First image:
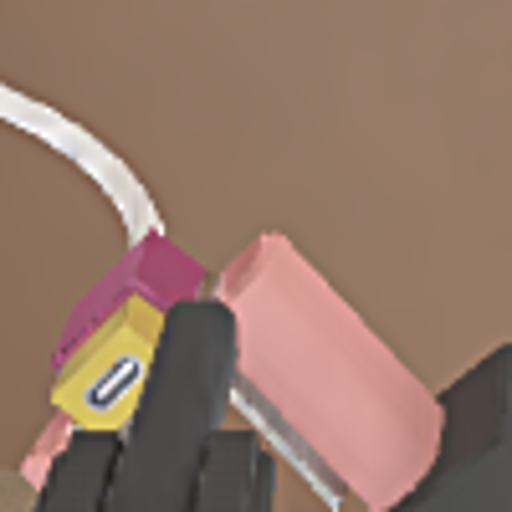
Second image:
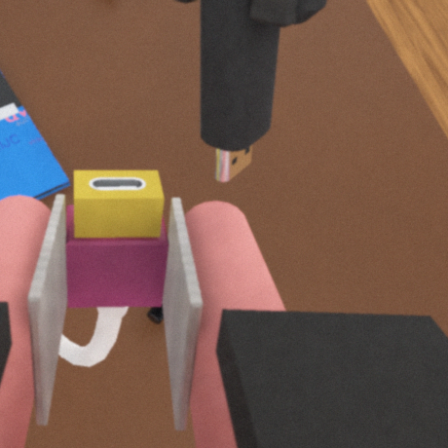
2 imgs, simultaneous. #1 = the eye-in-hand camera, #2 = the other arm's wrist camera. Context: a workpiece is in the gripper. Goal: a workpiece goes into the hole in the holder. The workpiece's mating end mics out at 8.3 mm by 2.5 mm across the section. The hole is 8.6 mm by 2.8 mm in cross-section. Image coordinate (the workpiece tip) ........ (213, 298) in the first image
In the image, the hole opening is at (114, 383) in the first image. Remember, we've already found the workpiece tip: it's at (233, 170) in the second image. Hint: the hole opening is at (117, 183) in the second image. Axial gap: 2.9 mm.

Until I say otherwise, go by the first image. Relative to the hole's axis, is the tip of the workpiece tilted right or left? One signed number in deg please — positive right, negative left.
0.9
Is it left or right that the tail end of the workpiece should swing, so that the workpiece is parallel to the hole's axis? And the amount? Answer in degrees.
Right, 0.9 degrees
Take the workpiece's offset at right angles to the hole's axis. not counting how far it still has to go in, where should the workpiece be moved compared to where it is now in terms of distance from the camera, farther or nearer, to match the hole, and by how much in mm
farther, 17 mm
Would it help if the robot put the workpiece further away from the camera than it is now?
Yes
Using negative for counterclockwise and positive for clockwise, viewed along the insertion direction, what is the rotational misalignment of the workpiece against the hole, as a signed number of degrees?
-42.9°
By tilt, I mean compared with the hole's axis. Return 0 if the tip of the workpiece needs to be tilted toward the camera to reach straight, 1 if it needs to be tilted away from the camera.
1
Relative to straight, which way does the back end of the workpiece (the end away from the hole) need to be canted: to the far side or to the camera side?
Camera side
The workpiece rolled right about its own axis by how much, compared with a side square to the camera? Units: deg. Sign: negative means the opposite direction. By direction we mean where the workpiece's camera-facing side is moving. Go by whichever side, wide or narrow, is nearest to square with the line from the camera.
-16.2
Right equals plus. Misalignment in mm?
9 mm
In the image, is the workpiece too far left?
No
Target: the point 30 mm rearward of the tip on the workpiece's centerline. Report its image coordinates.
(163, 474)
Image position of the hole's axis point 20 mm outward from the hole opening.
(81, 478)
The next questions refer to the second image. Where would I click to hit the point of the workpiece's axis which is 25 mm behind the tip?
(241, 16)
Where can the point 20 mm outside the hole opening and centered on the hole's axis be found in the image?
(122, 66)
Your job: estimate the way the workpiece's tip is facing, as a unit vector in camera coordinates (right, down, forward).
[0.12, 0.74, 0.66]
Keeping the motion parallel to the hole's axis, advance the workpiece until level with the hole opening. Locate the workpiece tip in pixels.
(230, 185)
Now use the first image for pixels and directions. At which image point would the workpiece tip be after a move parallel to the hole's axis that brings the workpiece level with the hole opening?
(216, 286)
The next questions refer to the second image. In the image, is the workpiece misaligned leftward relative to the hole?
No
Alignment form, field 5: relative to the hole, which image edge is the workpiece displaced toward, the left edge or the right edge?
Right edge
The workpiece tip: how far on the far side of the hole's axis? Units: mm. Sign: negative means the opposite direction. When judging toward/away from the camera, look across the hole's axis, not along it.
3
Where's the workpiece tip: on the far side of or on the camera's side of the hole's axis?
Far side
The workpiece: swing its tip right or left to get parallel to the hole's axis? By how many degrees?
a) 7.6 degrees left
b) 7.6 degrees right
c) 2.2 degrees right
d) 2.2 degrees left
a
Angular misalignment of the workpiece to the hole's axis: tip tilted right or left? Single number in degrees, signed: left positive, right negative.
-7.6
